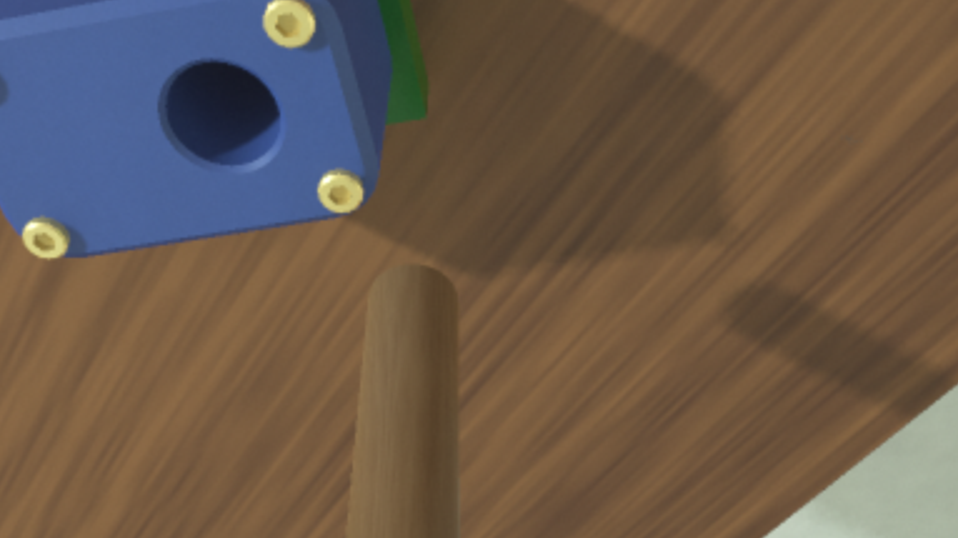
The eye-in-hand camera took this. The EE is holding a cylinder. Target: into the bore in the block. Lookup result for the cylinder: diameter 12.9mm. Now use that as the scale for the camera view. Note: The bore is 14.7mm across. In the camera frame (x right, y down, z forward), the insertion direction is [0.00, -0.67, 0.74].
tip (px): [413, 301]
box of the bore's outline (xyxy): [164, 64, 279, 168]
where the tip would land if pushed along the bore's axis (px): [414, 292]
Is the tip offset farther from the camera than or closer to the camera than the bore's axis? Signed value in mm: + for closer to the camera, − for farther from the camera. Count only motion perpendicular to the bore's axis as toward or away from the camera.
-20.9
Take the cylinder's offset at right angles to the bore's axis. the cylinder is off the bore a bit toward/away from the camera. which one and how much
away, 20.9 mm
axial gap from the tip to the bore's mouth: 2.0 mm
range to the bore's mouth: 14.9 cm
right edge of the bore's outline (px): [279, 131]
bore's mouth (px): [222, 118]
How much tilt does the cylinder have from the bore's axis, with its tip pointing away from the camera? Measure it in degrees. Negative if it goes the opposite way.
0
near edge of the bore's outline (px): [228, 66]
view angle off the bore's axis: 30 degrees
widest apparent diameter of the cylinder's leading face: 89 px
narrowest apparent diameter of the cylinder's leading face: 71 px
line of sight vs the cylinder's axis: 37 degrees
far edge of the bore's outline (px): [217, 167]
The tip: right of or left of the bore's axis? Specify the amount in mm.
right, 29.6 mm
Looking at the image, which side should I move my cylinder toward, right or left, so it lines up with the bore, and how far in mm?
Left, 29.6 mm
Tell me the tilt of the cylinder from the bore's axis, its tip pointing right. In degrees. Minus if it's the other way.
-1
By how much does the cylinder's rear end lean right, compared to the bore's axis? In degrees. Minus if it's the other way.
+1
